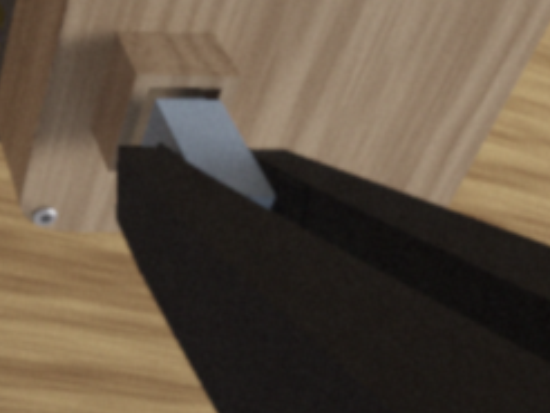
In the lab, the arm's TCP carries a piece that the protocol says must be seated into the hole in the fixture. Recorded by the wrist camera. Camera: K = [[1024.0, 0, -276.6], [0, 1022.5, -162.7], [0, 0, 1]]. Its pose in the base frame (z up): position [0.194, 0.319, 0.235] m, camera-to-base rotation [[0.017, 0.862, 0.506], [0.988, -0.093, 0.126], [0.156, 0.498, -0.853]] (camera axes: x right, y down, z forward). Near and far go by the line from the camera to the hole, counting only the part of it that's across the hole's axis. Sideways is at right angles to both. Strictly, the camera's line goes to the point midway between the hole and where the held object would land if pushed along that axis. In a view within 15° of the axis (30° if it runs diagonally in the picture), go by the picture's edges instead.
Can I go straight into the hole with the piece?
Yes. It's lined up and straight, so slide it straight in.

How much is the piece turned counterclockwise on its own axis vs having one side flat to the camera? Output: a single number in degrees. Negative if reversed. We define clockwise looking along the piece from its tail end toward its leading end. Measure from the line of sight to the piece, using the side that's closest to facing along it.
-32

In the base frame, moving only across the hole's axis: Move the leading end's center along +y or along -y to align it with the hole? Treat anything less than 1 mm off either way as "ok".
ok

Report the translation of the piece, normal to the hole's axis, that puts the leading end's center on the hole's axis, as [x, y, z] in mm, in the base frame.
[-0.4, 0.0, 0.0]

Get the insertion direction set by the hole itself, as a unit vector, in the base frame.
[0.01, 0.16, -0.99]
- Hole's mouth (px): (172, 126)
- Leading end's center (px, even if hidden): (174, 132)
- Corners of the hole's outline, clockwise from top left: (149, 86), (222, 88), (195, 163), (125, 162)
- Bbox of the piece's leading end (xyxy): [135, 98, 215, 165]
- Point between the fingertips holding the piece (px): (194, 179)
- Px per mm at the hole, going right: 6.0
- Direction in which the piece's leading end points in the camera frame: [0.00, -0.50, 0.87]
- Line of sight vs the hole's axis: 50°
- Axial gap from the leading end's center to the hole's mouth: 1 mm
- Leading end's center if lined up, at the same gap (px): (175, 131)
